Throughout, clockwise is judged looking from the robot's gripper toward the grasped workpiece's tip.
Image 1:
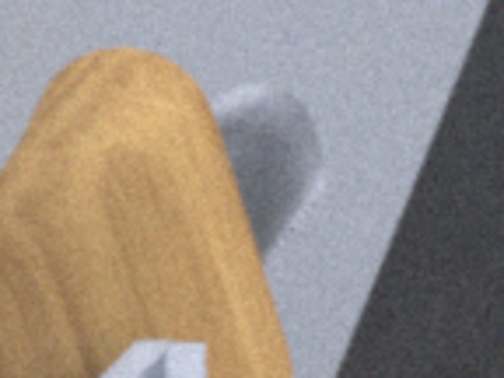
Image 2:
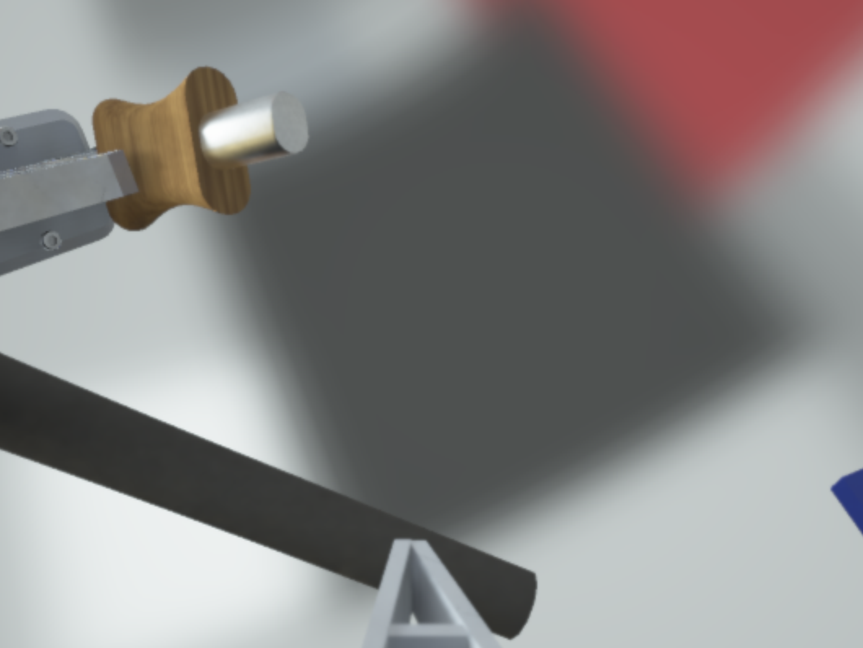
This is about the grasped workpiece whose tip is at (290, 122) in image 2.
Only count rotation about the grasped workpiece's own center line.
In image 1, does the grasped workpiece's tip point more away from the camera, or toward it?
away

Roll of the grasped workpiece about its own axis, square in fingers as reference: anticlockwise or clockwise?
anticlockwise
